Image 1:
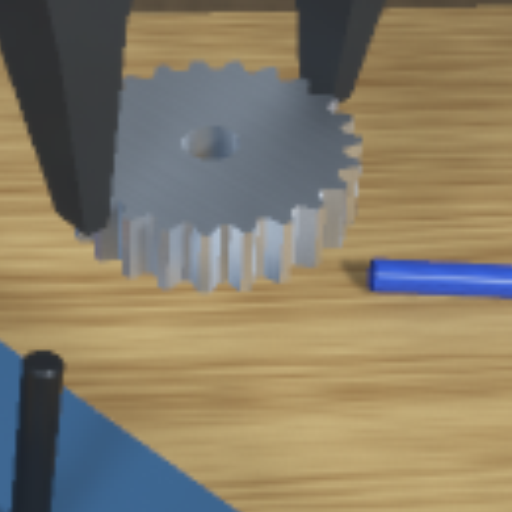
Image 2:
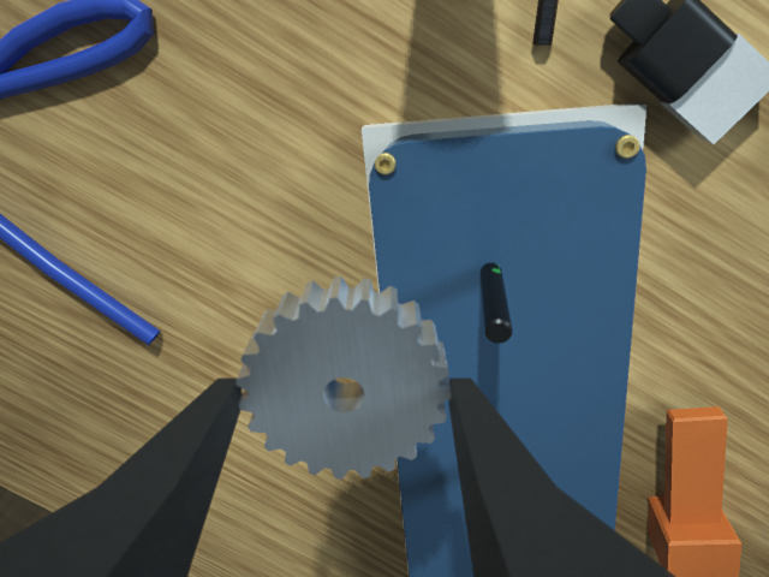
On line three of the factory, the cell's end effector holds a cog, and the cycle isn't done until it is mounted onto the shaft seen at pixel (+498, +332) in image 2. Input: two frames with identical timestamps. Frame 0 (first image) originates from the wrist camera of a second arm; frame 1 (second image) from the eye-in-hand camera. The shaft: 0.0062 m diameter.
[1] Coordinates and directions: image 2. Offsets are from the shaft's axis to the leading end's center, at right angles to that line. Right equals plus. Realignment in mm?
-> 32.3 mm
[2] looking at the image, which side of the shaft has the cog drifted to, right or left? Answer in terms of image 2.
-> left
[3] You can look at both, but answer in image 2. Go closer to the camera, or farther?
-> Closer.
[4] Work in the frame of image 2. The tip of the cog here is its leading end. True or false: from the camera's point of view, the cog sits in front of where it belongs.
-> False
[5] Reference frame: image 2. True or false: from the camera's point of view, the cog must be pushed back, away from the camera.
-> False
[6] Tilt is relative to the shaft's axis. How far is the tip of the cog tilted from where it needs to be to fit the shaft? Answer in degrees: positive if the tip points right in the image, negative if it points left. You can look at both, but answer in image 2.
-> -7°
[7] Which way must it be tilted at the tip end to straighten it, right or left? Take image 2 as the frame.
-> right
